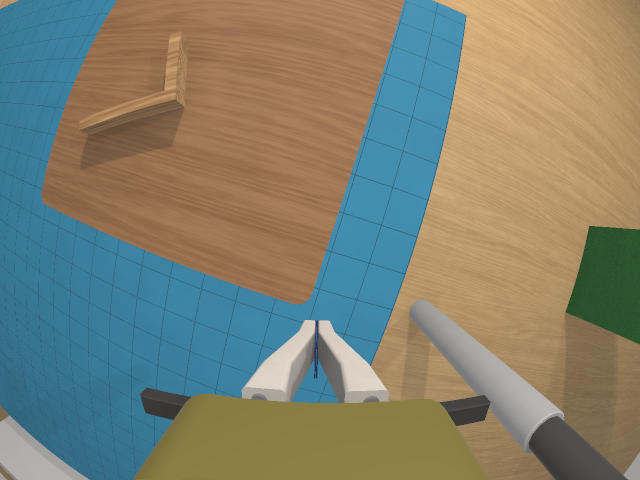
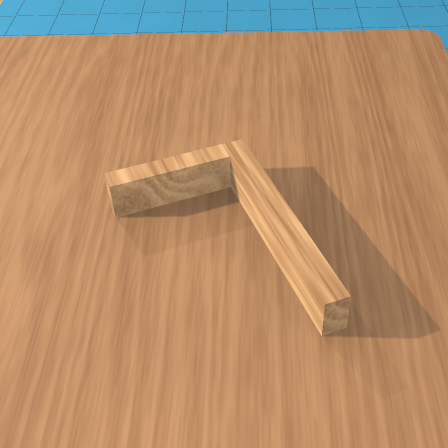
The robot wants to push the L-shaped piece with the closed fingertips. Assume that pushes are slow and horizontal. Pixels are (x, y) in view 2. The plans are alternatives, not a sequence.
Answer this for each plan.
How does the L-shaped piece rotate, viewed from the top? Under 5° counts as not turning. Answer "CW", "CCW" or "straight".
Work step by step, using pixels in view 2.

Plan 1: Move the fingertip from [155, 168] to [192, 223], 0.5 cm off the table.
Center of mass: [237, 209]
Looking along the push, its line passes 2.7 cm right of the center of mass.
Pushing on the right turns it counterclockwise.
Answer: CCW

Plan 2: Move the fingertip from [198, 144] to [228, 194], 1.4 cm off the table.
Center of mass: [237, 209]
Looking along the push, its line passes 0.1 cm right of the center of mass.
That leaves almost no lever to turn it.
Answer: straight

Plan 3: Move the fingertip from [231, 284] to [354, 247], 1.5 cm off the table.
Center of mass: [237, 209]
Looking along the push, its line passes 5.8 cm right of the center of mass.
Pushing on the right turns it counterclockwise.
Answer: CCW

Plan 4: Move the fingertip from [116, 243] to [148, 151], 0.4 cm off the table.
Center of mass: [237, 209]
Looking along the push, its line passes 7.0 cm left of the center of mass.
Pushing on the left turns it clockwise.
Answer: CW

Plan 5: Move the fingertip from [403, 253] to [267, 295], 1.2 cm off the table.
Center of mass: [237, 209]
Looking along the push, its line passes 7.0 cm left of the center of mass.
Pushing on the left turns it clockwise.
Answer: CW

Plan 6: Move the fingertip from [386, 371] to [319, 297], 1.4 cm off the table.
Center of mass: [237, 209]
The line of the push goes through the center of mass.
That leaves almost no lever to turn it.
Answer: straight

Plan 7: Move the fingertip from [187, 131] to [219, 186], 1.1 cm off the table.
Center of mass: [237, 209]
Looking along the push, its line passes 0.2 cm right of the center of mass.
That leaves almost no lever to turn it.
Answer: straight
